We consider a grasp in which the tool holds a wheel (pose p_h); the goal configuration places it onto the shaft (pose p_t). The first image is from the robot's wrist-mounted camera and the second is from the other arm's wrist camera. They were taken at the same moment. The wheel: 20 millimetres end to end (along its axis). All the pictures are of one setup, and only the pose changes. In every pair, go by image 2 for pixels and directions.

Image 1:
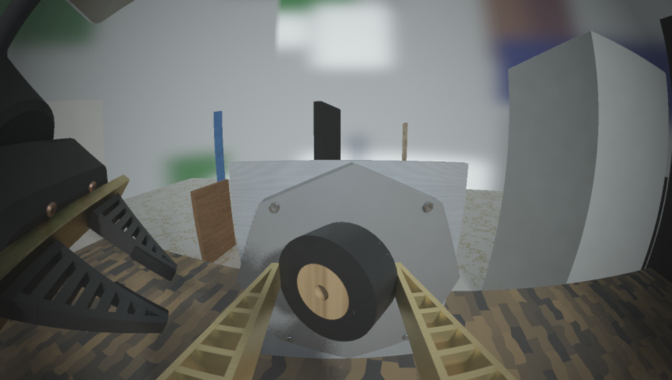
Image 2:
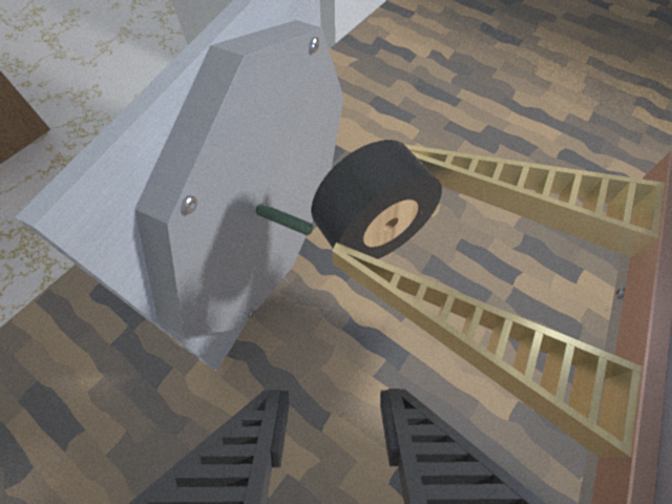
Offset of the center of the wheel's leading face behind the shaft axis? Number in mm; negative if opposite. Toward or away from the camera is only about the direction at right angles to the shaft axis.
-18.8
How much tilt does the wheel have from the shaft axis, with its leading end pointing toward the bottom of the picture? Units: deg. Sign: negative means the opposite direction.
-27
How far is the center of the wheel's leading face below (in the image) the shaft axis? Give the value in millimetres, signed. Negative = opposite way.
-23.6
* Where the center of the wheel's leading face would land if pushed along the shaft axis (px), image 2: (319, 171)

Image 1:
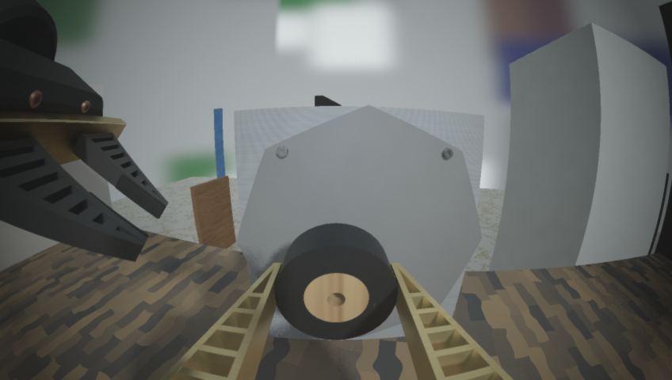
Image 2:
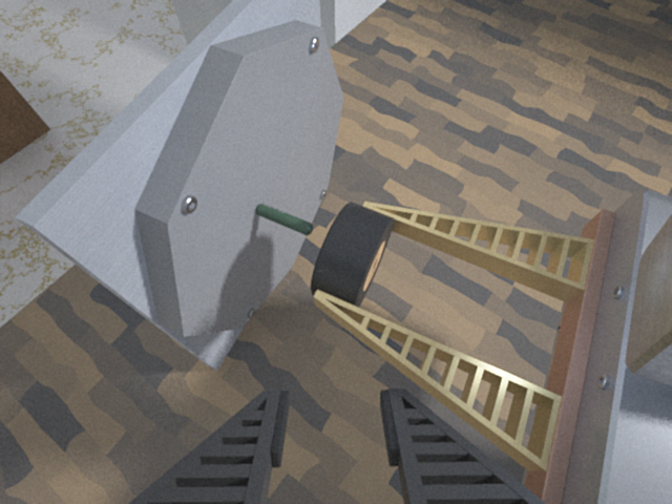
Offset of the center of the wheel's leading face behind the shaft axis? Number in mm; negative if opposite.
2.3
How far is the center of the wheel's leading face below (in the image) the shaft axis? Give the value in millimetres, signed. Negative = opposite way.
3.9
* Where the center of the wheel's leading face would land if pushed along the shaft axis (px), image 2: (309, 239)

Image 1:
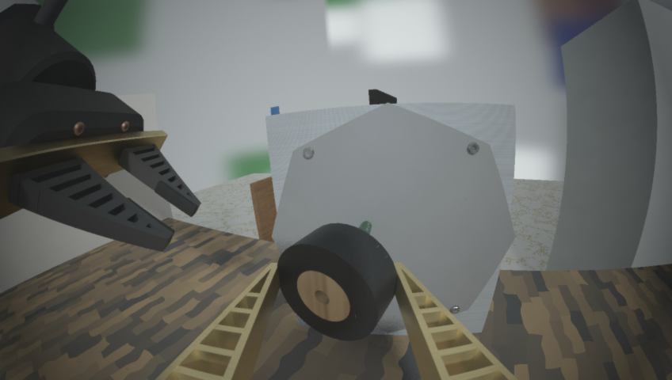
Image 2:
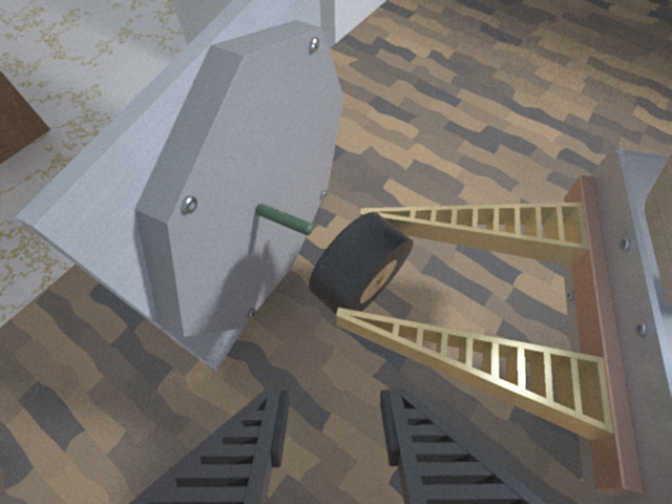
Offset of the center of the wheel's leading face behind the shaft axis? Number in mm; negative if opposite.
1.1
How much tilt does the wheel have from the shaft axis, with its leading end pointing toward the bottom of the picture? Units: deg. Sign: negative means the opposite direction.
-17
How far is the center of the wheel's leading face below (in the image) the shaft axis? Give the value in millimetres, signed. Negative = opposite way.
3.4
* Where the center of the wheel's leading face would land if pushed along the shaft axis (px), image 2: (309, 237)

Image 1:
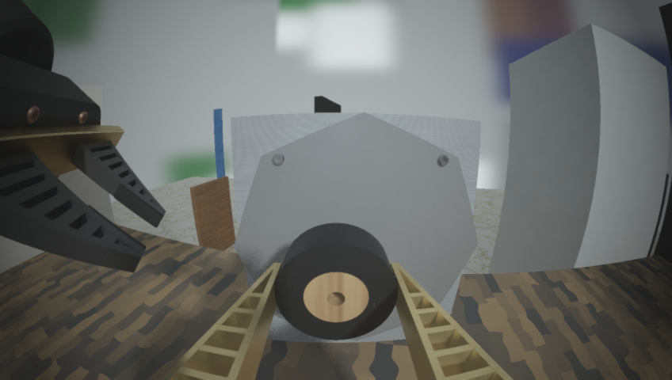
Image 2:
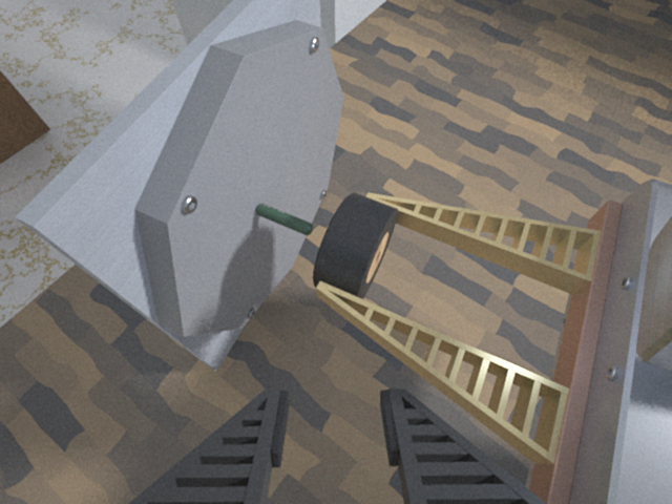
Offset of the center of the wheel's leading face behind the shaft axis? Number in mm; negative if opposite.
0.0
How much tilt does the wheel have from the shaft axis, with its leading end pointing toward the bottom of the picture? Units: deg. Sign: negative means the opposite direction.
0
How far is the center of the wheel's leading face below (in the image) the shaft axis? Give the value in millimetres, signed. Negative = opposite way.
0.0
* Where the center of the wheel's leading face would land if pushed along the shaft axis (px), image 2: (311, 230)

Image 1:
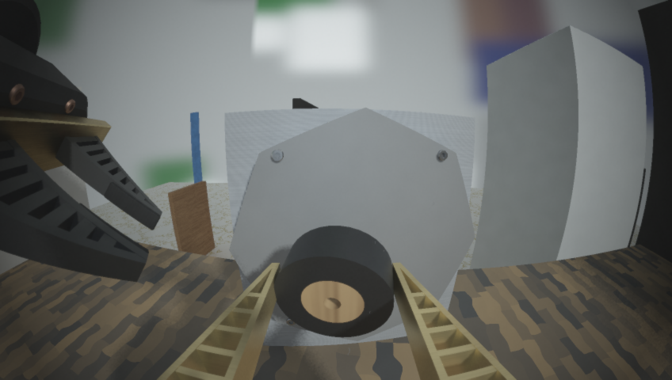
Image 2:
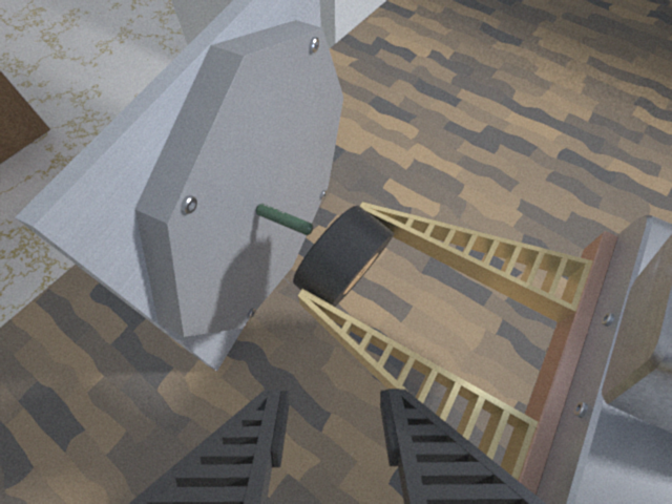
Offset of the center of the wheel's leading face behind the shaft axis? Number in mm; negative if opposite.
0.7
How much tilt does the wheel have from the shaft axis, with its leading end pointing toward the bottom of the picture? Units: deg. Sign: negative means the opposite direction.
-17
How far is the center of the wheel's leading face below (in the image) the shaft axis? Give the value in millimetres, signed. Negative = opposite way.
3.3
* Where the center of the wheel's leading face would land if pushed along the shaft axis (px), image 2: (309, 237)

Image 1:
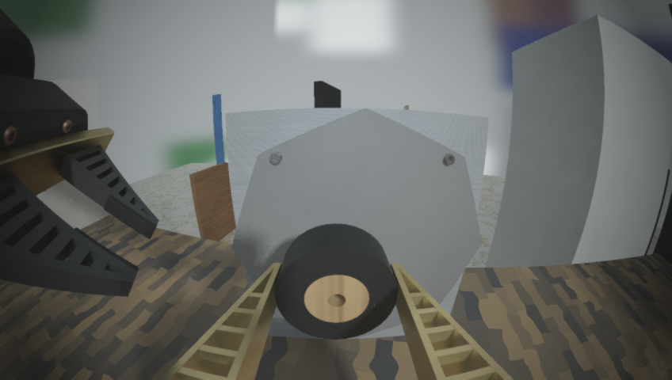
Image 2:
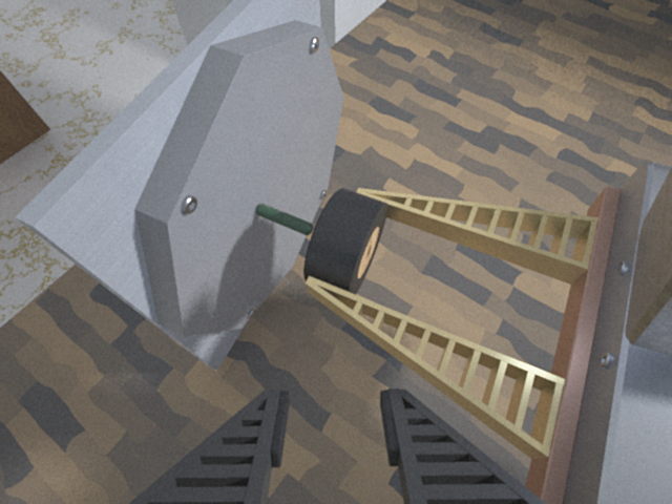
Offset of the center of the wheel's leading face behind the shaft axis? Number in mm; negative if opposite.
-1.2
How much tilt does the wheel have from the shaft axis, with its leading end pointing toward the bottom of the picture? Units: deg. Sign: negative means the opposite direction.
2
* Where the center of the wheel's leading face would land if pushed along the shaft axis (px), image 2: (310, 230)
